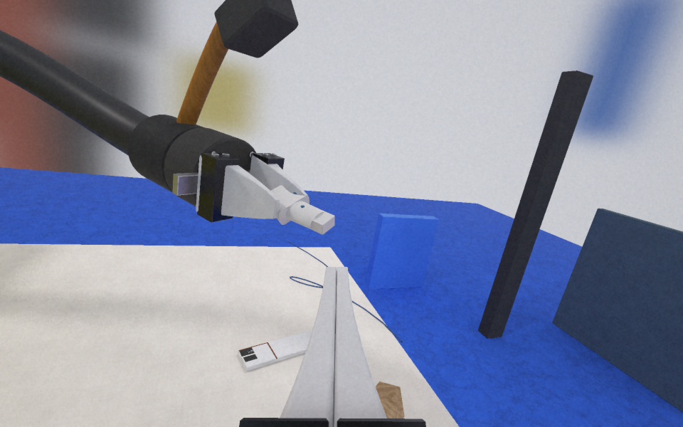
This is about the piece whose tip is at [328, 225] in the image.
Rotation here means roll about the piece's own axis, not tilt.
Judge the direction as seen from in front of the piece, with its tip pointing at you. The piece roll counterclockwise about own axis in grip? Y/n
yes

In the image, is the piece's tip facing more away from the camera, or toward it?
toward
